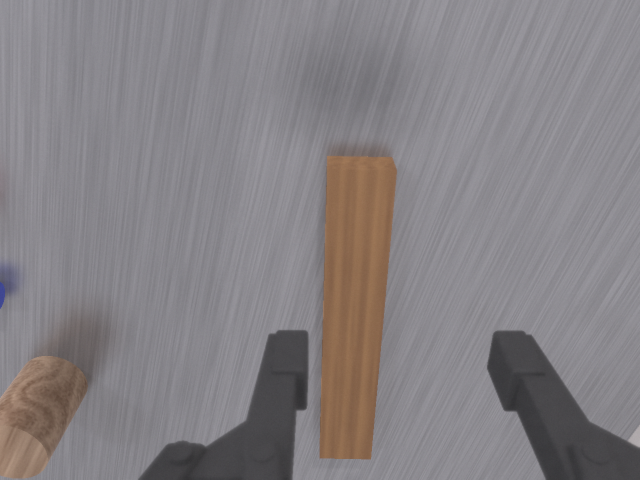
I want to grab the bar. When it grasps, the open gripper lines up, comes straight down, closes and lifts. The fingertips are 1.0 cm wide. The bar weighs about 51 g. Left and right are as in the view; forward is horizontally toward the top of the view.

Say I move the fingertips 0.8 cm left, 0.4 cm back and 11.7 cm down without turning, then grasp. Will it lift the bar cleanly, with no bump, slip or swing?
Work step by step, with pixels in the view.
Open fingertips: [296, 190] and [398, 190]
Their height above the table: 0.2 cm
Way in: clear.
The fingers overlap it by 1.5 cm from their tips.
Width at the pads: 2.8 cm
Once gripped, the pads press on it head-on.
Weight: about 51 g
Center of mass: [351, 325], 7.1 cm horizontally from the middle of where it's gripped
The pads can hold that.
Answer: Yes.

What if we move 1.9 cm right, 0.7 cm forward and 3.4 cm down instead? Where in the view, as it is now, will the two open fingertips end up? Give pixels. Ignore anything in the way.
[372, 260] and [523, 260]

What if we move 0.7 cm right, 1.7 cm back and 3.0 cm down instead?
[333, 332] and [478, 333]

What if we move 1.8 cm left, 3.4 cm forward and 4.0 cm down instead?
[248, 168] and [405, 168]

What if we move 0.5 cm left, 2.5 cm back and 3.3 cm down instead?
[297, 345] and [437, 345]

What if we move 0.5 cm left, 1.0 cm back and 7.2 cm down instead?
[300, 248] and [420, 248]

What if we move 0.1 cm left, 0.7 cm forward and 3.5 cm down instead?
[308, 256] and [458, 256]
